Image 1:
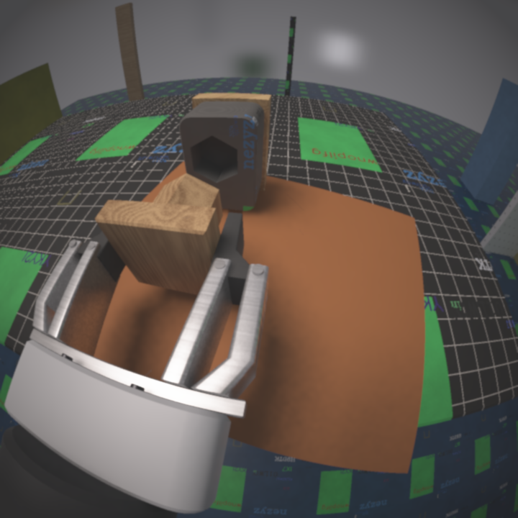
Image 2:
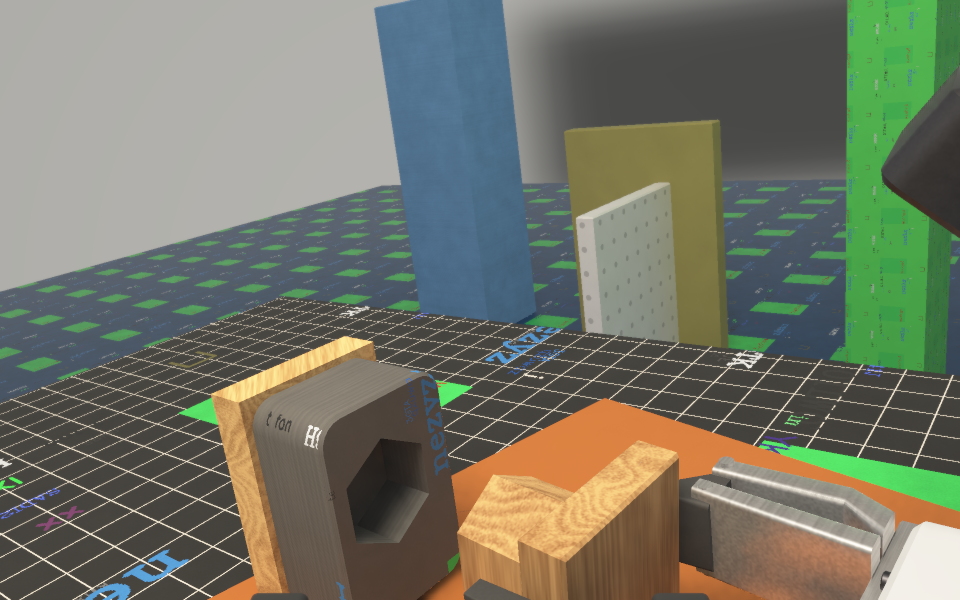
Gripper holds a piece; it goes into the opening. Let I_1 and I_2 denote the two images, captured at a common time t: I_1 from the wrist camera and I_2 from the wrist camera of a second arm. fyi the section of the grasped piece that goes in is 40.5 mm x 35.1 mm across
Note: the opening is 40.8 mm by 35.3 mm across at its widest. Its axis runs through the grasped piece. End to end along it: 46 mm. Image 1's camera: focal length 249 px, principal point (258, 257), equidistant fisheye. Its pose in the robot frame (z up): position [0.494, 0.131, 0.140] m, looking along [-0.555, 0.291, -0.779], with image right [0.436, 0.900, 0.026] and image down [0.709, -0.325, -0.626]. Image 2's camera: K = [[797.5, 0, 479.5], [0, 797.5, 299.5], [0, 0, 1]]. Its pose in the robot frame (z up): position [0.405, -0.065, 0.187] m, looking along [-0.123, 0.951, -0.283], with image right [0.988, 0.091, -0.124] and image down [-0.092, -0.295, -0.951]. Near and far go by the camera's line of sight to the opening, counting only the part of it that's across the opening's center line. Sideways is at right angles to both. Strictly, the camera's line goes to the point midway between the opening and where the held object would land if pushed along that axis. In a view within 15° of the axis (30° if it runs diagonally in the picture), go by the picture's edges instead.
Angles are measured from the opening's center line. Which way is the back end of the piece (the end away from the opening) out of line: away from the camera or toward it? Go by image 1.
Away from the camera
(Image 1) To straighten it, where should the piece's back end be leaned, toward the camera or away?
It should be leaned toward the camera.
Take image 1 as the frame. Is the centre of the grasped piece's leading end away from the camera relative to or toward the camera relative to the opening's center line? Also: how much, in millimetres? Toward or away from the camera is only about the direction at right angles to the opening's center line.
0 mm
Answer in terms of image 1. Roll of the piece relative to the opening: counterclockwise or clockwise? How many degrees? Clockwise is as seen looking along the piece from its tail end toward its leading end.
1 degree counterclockwise
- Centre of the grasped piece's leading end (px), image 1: (193, 200)
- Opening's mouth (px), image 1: (214, 160)
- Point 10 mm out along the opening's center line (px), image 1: (210, 167)
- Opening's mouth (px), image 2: (390, 491)
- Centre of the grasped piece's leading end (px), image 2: (498, 531)
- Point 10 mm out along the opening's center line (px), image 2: (410, 499)
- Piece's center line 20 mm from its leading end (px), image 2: (551, 555)
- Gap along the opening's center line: 47 mm
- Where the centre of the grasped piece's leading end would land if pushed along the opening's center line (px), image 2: (392, 493)
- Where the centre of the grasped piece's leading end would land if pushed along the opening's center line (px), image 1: (215, 161)
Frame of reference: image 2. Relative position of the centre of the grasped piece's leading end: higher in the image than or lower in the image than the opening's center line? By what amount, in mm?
0 mm
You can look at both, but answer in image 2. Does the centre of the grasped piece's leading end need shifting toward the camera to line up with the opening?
Yes
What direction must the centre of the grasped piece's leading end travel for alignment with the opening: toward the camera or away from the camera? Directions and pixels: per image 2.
Toward
